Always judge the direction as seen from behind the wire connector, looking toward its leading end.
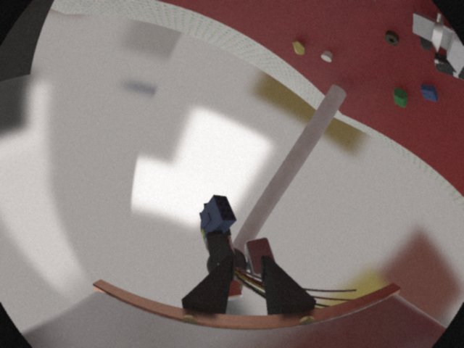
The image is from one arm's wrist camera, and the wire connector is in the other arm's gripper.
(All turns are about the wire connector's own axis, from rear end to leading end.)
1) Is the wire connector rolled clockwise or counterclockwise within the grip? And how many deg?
clockwise, 12°
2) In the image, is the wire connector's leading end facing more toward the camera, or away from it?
toward
